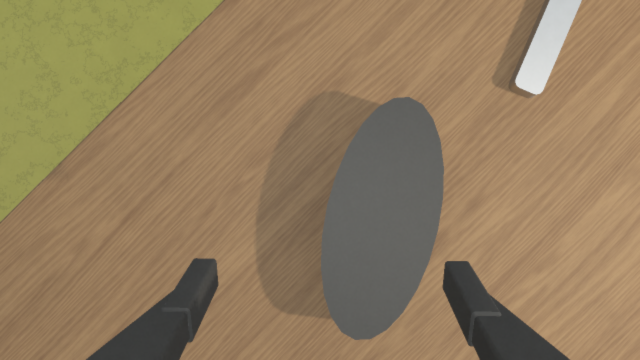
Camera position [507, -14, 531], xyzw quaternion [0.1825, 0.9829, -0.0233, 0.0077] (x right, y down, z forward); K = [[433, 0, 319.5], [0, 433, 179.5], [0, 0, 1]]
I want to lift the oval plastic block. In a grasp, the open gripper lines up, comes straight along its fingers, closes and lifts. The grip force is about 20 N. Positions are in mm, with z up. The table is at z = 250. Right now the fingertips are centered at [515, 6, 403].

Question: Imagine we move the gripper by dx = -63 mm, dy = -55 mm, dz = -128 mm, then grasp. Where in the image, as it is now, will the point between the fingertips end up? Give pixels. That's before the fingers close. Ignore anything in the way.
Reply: [396, 111]

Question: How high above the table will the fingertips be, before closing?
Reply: 25 mm

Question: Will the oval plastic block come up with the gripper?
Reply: No.
